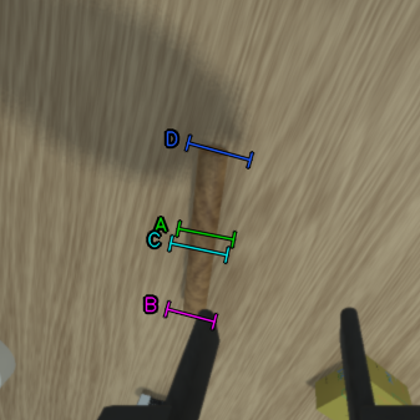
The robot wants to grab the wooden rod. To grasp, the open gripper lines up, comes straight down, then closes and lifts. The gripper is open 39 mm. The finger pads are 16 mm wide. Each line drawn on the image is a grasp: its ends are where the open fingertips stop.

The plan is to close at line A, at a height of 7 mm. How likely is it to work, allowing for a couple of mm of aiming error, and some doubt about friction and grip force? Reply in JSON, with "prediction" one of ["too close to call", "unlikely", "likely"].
{"prediction": "likely"}
